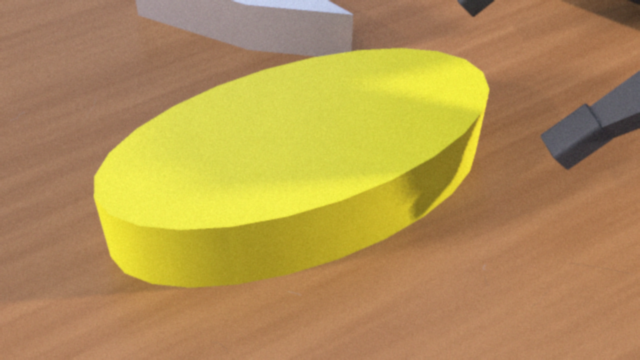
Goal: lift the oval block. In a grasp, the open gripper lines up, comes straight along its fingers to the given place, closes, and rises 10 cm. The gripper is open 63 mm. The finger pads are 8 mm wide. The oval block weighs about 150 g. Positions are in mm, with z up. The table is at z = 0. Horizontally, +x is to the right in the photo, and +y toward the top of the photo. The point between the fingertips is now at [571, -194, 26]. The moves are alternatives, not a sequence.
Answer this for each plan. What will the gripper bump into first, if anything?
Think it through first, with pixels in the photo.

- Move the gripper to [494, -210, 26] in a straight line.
Path of the gripper's tip: [503, 72] to [266, 105]
Height above the table: 26 mm to 26 mm
After 31 mm, a finger hits the oval block at [442, 149].
Answer: The oval block

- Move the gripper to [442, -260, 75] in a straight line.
Path of the gripper's tip: [503, 72] to [33, 108]
Height above the table: 26 mm to 75 mm
Nothing is in the way.
Answer: Nothing
